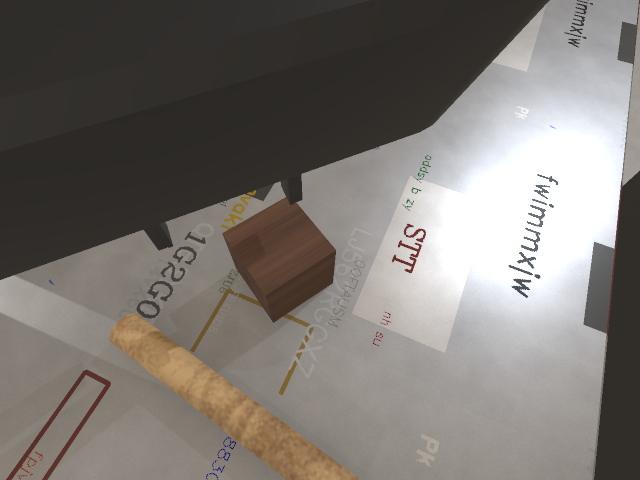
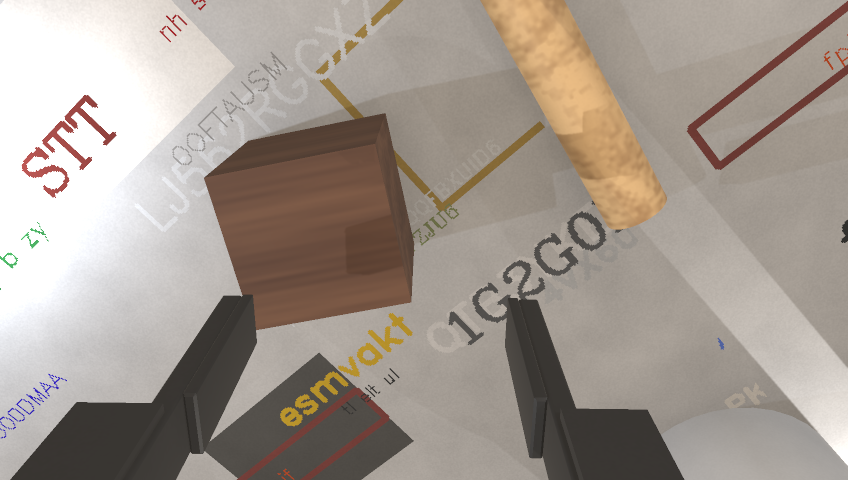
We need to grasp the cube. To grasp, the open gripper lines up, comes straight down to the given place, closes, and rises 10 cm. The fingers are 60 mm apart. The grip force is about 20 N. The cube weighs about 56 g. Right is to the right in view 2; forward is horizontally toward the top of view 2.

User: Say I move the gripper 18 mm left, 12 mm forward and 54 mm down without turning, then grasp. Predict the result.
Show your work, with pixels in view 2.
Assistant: Open fingertips: (235, 203) and (428, 205)
Their height above the table: 15 mm
Way in: clear.
The fingers overlap it by 30 mm from their tips.
Width at the pads: 48 mm
Once gripped, the pads press on it about 10° from head-on.
Weight: about 56 g
Center of mass: (323, 215), 2 mm horizontally from the middle of where it's gripped
The pads can hold that.
Answer: It's held firmly, and lifts cleanly.

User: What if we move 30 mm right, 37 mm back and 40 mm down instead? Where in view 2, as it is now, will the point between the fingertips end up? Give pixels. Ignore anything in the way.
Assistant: (486, 365)
